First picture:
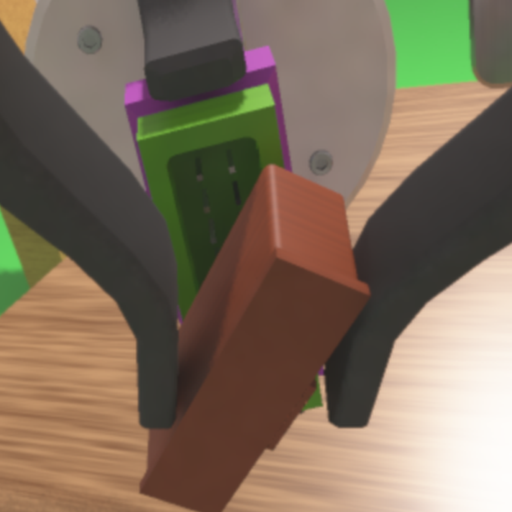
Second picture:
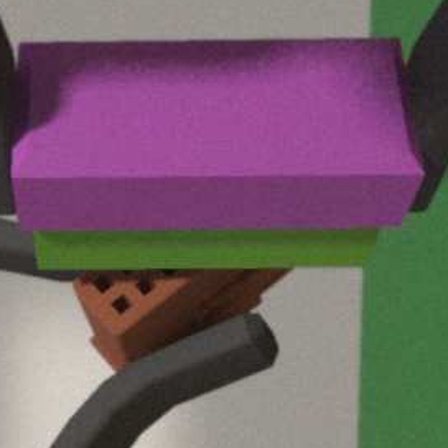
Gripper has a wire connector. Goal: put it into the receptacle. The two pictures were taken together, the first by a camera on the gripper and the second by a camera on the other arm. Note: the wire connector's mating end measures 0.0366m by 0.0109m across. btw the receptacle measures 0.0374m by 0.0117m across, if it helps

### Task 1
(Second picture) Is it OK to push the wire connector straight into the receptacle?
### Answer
No. Tilt the wire connector's rear end 8.4° left and 5.8° closer to the camera, pivoting on its leading end. Turn it 37.0° counterclockwise, as seen from its rear end. Then guide it straight in.

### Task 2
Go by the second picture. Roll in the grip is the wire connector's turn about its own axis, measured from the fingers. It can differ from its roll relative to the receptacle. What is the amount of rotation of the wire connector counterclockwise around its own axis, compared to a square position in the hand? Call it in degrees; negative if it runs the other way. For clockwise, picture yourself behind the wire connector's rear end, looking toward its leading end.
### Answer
-23.0
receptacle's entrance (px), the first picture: (238, 285)
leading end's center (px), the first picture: (239, 298)
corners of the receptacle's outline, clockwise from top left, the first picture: (164, 157), (256, 134), (302, 394), (224, 411)
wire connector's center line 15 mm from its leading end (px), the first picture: (242, 369)
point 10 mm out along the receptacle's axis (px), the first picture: (243, 318)
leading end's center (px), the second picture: (195, 229)
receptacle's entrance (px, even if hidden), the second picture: (197, 214)
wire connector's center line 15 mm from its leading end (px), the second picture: (203, 277)
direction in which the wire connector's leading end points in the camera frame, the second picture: [-0.18, -0.38, -0.91]
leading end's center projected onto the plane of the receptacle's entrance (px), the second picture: (197, 213)
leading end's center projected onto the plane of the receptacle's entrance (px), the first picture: (237, 285)

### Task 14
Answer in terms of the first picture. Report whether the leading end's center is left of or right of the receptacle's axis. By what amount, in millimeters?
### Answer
0 mm

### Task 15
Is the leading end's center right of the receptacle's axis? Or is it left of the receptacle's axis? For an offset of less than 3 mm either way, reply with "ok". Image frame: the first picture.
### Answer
ok
